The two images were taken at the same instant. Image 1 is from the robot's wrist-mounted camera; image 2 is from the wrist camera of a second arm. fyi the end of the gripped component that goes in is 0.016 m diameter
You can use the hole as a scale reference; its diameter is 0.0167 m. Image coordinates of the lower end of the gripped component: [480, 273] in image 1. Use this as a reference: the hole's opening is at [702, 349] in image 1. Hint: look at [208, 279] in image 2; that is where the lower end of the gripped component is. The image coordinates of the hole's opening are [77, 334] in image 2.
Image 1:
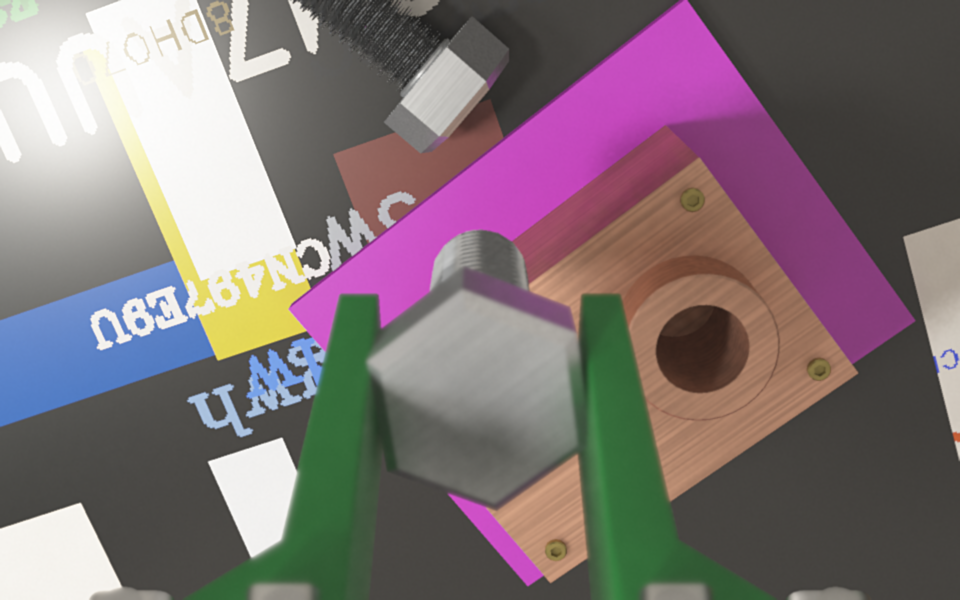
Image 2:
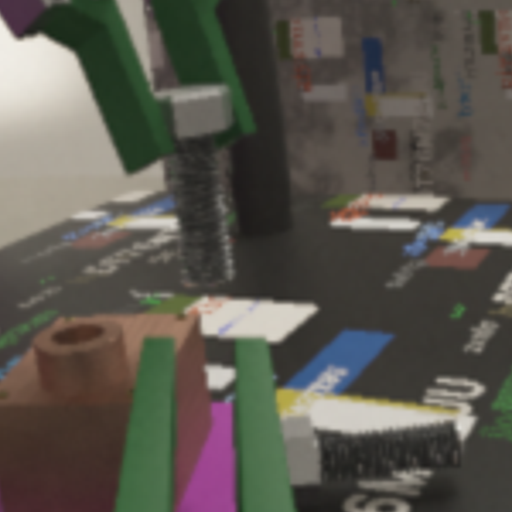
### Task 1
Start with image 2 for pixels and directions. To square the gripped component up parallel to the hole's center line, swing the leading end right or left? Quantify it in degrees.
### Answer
Left, 1 degree

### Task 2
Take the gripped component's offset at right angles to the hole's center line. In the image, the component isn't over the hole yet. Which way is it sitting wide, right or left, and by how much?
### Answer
Right, 42 mm

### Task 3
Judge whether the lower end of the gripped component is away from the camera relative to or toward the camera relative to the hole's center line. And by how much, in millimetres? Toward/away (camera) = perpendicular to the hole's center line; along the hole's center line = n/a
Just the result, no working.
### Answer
Away, 9 mm

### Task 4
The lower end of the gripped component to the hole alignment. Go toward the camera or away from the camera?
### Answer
Toward

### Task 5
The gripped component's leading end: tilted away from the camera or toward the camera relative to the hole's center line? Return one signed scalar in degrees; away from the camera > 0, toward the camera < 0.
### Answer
0

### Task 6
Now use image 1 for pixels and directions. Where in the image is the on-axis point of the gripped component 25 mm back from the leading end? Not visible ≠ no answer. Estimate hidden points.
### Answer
[480, 320]

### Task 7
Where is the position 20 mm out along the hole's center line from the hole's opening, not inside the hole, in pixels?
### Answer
[723, 389]

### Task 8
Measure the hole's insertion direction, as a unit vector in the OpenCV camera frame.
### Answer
[0.02, -0.28, 0.96]

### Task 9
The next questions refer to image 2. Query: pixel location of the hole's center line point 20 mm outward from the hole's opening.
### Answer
[67, 270]

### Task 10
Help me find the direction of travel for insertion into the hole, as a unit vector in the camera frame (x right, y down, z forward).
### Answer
[0.11, 0.93, 0.36]

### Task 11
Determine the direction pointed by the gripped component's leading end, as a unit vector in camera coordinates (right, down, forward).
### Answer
[0.13, 0.93, 0.35]

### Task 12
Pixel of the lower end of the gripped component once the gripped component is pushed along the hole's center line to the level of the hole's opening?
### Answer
[211, 305]

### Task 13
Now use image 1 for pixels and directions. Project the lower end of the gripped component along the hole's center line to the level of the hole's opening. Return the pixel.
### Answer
[480, 261]

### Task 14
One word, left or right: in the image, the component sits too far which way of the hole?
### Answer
left

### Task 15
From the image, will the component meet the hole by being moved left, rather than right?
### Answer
No

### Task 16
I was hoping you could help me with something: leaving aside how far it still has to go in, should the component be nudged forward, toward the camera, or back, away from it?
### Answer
back
